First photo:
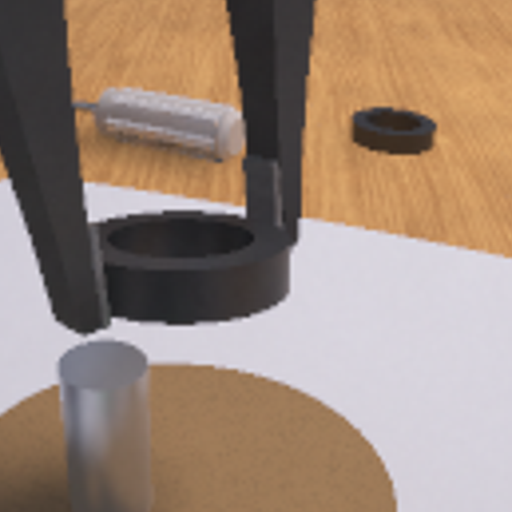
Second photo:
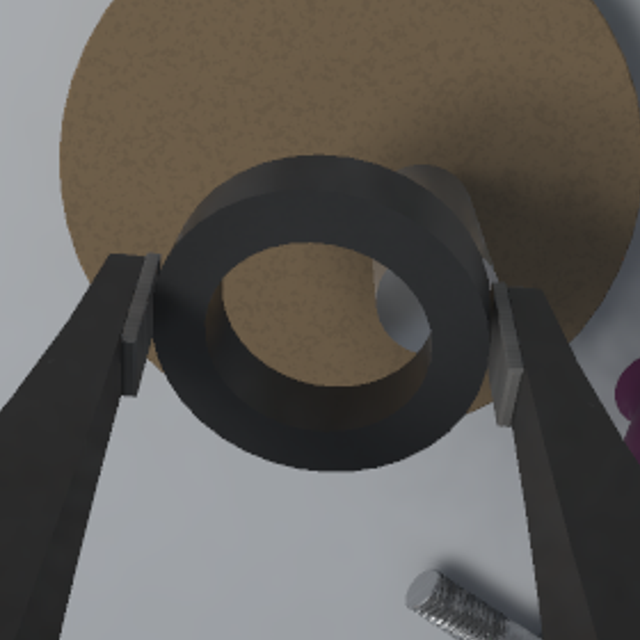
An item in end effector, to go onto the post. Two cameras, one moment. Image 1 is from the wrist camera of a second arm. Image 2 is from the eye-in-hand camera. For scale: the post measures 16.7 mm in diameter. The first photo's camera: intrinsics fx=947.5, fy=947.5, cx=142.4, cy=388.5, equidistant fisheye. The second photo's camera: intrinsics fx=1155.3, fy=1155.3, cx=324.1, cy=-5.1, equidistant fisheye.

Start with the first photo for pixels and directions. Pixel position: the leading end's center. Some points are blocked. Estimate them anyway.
(181, 287)
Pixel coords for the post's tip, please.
(102, 364)
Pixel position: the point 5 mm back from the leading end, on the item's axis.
(180, 260)
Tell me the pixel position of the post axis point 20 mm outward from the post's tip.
(97, 267)
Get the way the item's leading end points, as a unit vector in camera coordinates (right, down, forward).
[0.02, 0.91, 0.42]
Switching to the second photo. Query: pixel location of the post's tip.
(438, 300)
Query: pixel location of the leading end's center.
(328, 299)
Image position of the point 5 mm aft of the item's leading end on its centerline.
(322, 321)
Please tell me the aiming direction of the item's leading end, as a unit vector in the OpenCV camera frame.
[0.14, -0.29, 0.95]
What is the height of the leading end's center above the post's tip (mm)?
12.4
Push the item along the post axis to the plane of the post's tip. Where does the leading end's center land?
(328, 261)
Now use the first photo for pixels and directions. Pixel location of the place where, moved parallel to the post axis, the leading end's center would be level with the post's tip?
(181, 344)
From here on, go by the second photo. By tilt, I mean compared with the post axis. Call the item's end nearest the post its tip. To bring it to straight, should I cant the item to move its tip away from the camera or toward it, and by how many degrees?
Tip away from the camera, 7°
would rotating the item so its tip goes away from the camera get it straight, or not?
yes
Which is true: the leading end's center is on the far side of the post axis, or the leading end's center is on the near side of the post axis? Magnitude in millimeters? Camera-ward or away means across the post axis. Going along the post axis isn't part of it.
7.3 mm to the near side
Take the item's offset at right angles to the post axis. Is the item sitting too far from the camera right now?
No
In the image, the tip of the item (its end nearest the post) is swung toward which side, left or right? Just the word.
right
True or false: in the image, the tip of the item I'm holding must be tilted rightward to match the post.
False
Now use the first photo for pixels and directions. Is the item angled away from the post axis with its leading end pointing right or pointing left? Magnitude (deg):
0°
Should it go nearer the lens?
Yes
